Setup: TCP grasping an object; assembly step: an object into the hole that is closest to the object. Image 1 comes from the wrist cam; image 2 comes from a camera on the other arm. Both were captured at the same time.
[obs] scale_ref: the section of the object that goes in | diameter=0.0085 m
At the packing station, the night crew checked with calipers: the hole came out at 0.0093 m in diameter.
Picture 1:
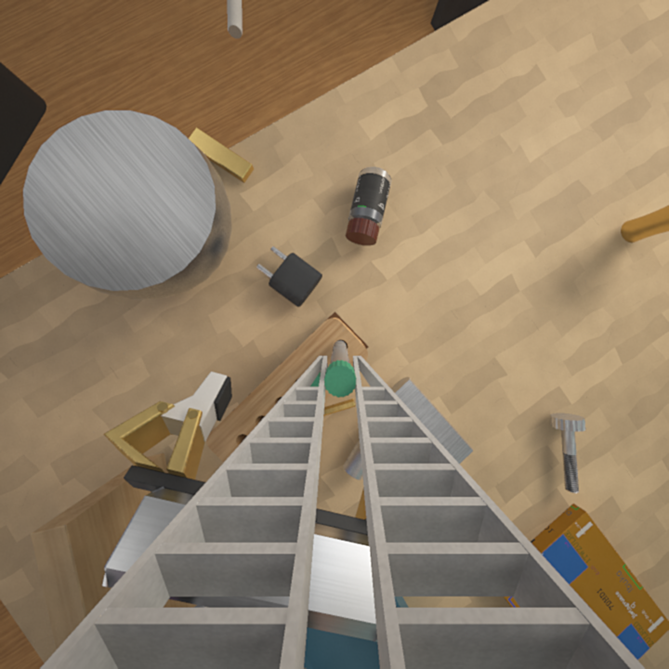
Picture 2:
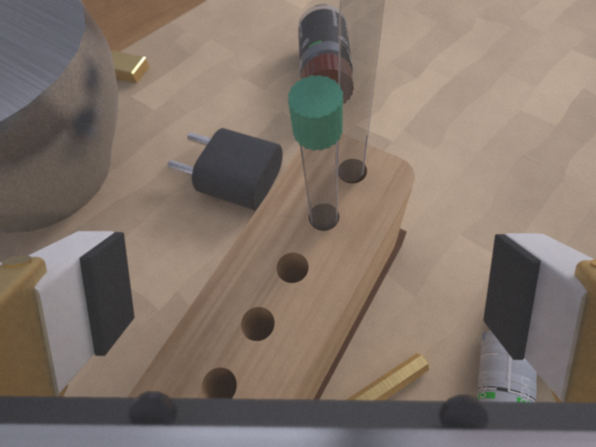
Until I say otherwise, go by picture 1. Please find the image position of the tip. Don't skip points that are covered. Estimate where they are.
[339, 346]
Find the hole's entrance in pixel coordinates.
[340, 346]
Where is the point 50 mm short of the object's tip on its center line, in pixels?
[339, 359]
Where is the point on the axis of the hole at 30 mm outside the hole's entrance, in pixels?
[340, 352]
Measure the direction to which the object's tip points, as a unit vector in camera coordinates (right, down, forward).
[0.00, -0.07, 1.00]
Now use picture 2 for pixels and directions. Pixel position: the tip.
[350, 170]
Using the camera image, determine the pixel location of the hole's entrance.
[352, 170]
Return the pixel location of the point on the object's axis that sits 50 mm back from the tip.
[359, 42]
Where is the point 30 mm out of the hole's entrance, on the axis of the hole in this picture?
[355, 106]
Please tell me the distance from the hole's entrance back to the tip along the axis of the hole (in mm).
0.2 mm
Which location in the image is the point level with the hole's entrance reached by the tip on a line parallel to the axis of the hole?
[350, 171]
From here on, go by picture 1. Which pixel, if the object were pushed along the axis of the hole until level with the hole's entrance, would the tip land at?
[339, 346]
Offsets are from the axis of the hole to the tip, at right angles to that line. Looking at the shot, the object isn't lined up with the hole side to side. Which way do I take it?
Right
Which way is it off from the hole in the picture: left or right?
Left
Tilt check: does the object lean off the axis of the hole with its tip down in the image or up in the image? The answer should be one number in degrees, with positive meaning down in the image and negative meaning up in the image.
-1
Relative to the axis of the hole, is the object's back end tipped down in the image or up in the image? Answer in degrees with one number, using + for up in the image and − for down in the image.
-1
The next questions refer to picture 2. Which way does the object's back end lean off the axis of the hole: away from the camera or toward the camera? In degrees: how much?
0°
